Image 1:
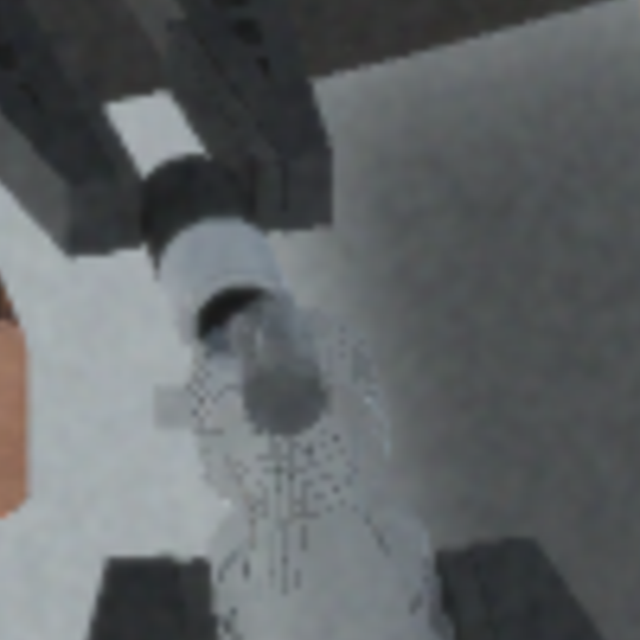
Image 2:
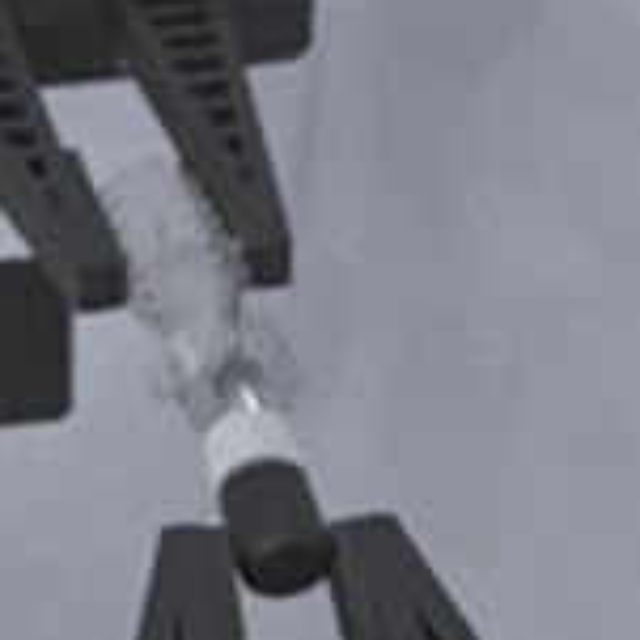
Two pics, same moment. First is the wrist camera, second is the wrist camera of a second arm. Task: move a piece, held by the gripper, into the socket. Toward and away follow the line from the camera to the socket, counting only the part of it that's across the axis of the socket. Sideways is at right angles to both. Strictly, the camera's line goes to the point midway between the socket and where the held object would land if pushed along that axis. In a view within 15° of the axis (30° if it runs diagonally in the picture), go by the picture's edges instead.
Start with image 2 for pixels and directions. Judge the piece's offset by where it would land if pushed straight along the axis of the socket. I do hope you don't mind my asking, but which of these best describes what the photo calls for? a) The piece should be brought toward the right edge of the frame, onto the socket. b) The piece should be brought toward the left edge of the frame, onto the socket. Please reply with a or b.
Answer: b
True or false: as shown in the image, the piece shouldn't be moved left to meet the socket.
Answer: False
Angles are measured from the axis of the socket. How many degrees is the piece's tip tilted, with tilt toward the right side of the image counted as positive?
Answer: 5°
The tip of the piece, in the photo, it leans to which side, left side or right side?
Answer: right
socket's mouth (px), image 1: x=238, y=321
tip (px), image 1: x=270, y=326
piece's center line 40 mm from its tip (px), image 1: x=329, y=632
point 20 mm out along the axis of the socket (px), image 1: x=292, y=447
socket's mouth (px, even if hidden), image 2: x=246, y=441
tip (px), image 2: x=265, y=433
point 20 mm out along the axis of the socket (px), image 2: x=217, y=352
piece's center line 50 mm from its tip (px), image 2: x=158, y=227
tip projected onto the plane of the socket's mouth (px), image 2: x=267, y=439
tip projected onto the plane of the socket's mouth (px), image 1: x=266, y=319
